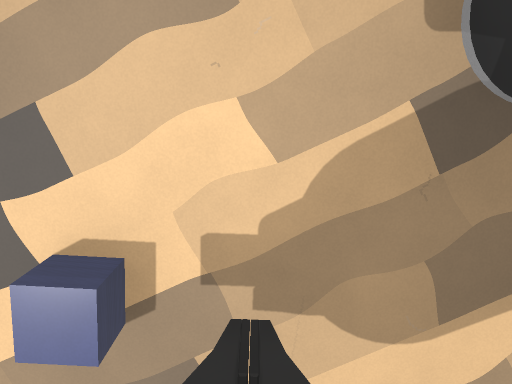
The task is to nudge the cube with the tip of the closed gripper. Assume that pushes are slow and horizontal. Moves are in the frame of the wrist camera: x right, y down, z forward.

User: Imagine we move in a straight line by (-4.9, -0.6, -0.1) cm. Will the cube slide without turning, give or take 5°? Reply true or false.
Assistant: true

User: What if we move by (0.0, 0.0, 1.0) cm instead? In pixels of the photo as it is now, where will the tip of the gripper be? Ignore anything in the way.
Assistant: (250, 319)
